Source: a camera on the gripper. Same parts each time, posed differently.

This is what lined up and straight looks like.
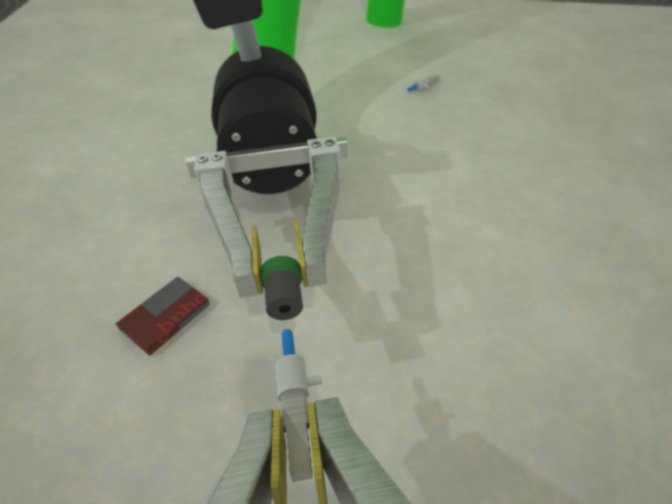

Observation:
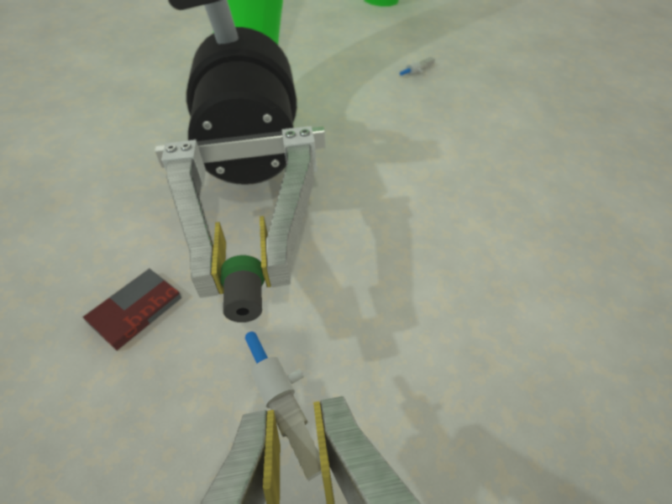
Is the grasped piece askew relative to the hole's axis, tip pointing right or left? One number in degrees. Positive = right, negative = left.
-22

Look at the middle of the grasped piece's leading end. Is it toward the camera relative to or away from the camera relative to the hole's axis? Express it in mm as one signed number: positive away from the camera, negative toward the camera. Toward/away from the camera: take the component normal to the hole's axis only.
-2

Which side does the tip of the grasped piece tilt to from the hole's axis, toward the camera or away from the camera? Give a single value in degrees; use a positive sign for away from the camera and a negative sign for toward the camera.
-4
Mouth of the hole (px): [242, 311]

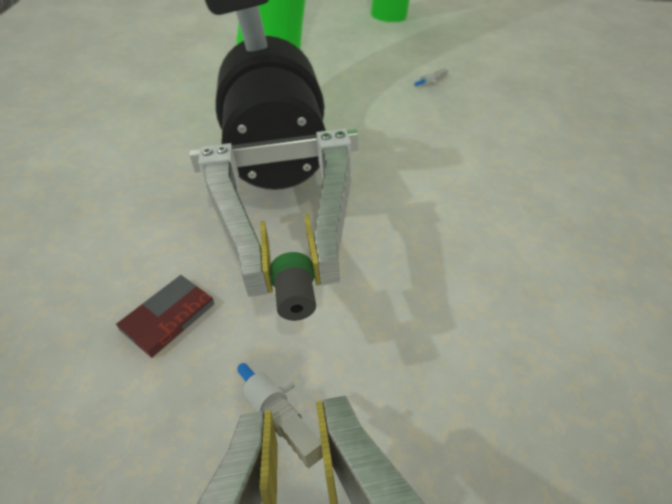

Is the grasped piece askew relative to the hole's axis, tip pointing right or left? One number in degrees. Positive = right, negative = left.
-25

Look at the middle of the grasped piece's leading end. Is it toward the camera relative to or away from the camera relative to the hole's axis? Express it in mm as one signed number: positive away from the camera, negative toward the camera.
22

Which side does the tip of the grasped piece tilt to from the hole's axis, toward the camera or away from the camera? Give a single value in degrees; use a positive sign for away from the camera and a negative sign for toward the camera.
22
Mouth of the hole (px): [296, 308]

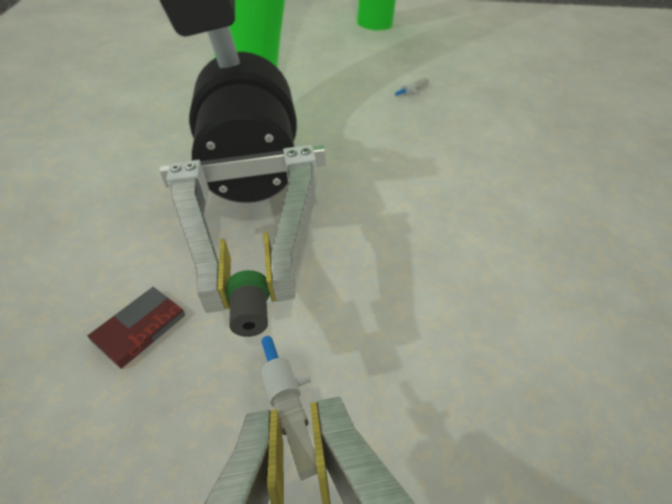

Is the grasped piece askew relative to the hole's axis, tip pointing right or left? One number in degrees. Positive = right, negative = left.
-11

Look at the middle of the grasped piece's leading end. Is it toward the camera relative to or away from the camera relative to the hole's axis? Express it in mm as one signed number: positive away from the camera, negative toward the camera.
-1

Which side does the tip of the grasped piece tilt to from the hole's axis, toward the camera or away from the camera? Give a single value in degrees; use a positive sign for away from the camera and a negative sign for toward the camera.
4
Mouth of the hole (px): [248, 326]
